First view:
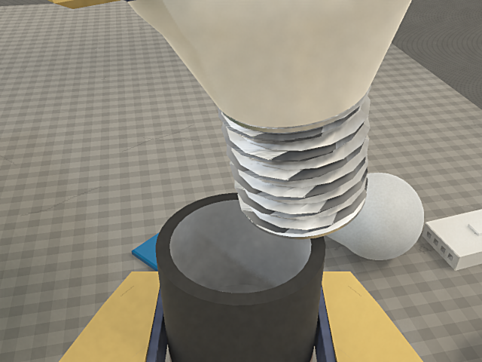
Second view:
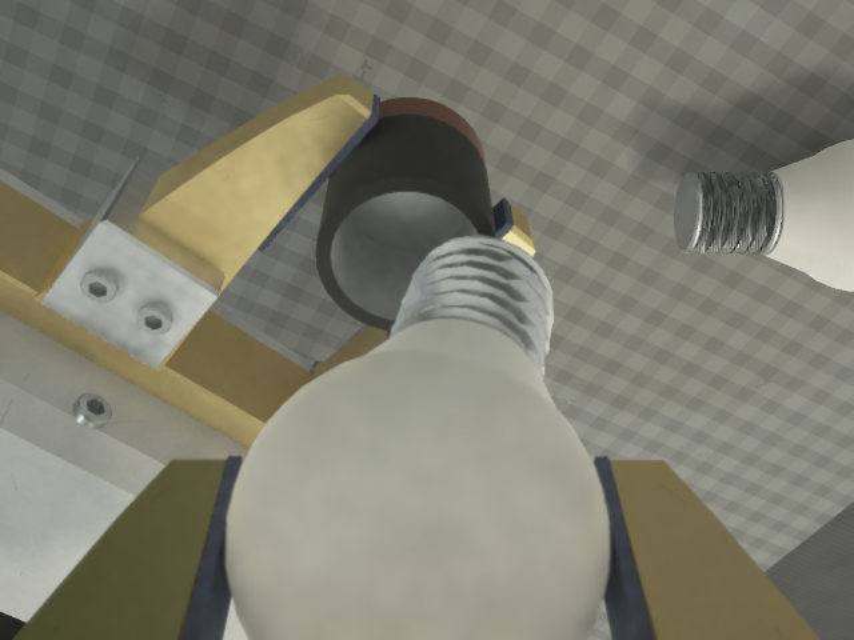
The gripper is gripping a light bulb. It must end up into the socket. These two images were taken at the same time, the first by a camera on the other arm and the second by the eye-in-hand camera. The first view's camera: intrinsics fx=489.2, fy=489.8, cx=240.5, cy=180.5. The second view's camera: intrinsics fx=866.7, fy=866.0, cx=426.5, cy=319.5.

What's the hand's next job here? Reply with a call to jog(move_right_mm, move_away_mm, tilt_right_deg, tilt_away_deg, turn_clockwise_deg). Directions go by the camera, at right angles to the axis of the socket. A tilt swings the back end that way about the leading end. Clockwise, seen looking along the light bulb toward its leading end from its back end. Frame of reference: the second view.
jog(-8.8, -2.5, 12, 0, 0)
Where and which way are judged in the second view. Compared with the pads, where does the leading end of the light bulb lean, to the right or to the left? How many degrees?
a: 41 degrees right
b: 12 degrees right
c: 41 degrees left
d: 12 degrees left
b
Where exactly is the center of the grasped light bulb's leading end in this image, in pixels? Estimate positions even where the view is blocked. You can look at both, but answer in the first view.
x=302, y=194
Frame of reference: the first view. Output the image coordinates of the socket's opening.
x=240, y=240
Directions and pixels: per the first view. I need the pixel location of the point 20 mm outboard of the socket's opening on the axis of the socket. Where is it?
x=239, y=95
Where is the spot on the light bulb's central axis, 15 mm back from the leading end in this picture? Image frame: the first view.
x=291, y=96
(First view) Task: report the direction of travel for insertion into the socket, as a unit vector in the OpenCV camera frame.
[0.00, 0.83, 0.55]
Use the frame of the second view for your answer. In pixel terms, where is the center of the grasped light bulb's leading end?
x=483, y=294
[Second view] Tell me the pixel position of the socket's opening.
x=407, y=259
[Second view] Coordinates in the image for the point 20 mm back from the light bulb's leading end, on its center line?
x=452, y=407
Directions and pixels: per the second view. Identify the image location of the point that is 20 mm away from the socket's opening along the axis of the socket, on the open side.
x=404, y=365
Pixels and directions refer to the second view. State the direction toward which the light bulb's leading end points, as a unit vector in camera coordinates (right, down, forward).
[0.20, -0.57, 0.79]
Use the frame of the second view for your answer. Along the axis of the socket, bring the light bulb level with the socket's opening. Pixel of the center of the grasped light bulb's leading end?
x=481, y=274
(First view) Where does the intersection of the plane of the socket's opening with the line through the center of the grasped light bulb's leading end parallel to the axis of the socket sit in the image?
x=300, y=220
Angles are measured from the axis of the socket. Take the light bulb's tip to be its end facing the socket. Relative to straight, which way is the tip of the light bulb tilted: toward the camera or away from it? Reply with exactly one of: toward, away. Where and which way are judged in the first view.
away
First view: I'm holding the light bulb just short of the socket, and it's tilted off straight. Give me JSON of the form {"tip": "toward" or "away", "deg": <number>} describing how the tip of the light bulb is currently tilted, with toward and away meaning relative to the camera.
{"tip": "away", "deg": 9}
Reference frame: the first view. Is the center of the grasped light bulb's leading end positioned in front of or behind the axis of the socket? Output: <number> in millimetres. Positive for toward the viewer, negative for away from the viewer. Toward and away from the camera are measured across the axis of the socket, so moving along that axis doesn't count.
-5
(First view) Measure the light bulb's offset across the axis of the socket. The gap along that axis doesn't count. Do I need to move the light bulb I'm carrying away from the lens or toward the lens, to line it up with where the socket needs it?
I need to move it toward the lens.
